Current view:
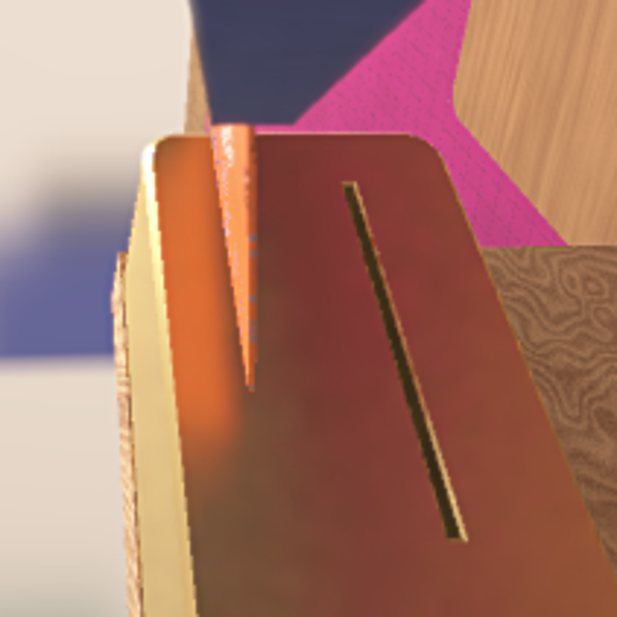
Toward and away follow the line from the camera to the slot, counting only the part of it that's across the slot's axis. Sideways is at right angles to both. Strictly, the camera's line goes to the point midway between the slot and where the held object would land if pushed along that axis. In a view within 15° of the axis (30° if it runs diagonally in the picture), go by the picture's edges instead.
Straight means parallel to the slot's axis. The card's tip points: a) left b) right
b
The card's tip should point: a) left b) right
a
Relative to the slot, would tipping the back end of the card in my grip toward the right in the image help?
Yes
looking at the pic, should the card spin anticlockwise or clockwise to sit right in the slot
anticlockwise
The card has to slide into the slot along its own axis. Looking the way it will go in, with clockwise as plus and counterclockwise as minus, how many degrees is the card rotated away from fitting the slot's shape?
+2°
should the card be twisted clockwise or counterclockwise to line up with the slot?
counterclockwise
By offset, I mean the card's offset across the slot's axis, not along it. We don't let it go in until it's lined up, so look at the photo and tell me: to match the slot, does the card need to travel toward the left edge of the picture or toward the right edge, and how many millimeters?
Toward the right edge, 30.8 mm
